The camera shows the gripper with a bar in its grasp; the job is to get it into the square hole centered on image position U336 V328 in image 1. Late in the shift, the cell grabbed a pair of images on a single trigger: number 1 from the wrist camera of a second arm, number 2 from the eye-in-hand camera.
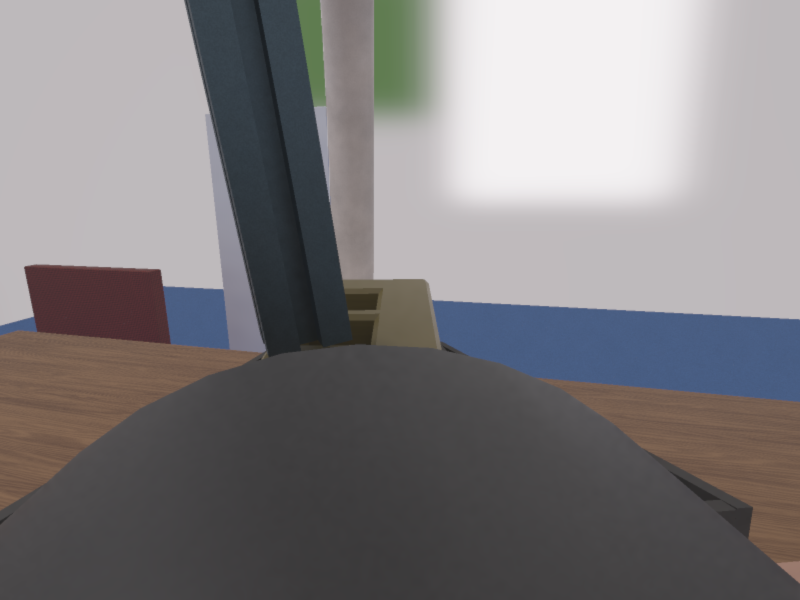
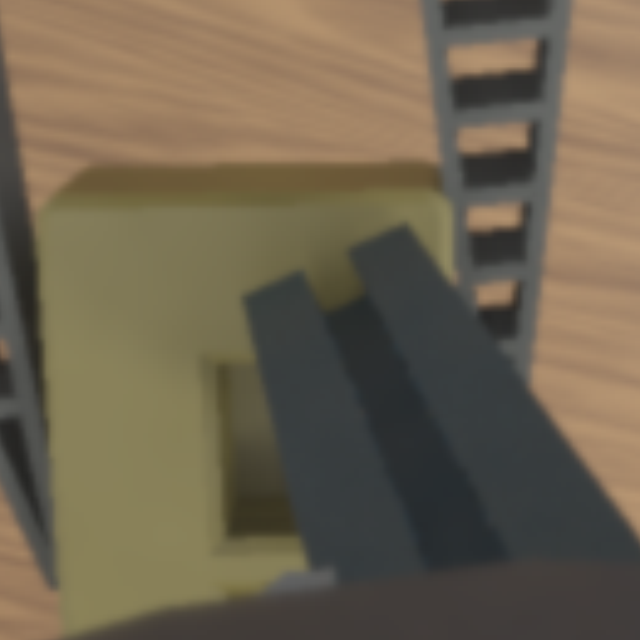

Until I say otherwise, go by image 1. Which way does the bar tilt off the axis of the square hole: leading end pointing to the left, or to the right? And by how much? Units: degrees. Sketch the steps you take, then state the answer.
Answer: Leading end at [304, 337]
50 mm back along its center line: [263, 132]
If it were straight, that would be at [288, 131]
The difference has a component of 25.4 px to the left
At about 4.58 px/mm, that's 25.4 / 4.58 = 5.5 mm
Its rear end leans asin(5.5 / 50) = 6° that way, so its leading end points to the right
So: Right, 6 degrees

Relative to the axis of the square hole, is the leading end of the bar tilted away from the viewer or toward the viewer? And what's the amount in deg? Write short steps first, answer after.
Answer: If it were straight, the bar would be seen about 68° from end-on
It's seen about 70° from end-on
Its rear end leans 70 - 68 = 2° away from the viewer, so its leading end points toward the viewer
So: Toward, 2 degrees

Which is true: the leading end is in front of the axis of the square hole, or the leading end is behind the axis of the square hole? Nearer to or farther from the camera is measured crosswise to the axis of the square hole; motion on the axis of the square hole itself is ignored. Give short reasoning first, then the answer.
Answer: Image 1: leading end at [304, 337], square hole at [336, 328]
Image 2: leading end at [361, 338], square hole at [310, 452]
Let g be the gap along the axis, d the offset away from image 1's camera, and s the offset to the right in image 1
s ≈ -8.7 mm
In image 1 it looks -1.8 mm out along the axis: 0.93 g + 0.37 d + 0.01 s = -1.8
In image 2 it looks -13.5 mm out along the axis: 0.25 g + 0.9 d + 0.37 s = -13.5
Solving: g = 3.0 mm, d = -12.3 mm
So: In front

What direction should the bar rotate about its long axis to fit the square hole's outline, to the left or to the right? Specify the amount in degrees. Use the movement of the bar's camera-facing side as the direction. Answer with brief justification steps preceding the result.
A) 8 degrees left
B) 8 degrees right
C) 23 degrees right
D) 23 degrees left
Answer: Across its leading end, its midline runs from [264, 347] to [341, 327]
Matched to the square hole, that would run from [266, 341] to [342, 332]
So it's rolled about 23° to the right
So: D

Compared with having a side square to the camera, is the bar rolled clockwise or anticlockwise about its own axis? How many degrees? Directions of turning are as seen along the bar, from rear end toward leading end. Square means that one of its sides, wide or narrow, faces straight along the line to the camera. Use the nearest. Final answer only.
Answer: Anticlockwise, 7 degrees
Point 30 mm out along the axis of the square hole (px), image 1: [330, 223]
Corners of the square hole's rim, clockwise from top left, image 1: [307, 316], [374, 315], [370, 342], [292, 343]
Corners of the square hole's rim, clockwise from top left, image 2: [214, 366], [399, 361], [404, 536], [222, 542]
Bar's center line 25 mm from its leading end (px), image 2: [384, 387]
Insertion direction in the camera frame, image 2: [-0.12, -0.21, 0.97]
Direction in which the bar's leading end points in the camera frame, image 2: [-0.23, -0.22, 0.95]
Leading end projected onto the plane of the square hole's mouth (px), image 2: [361, 333]
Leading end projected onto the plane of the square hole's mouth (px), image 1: [305, 348]
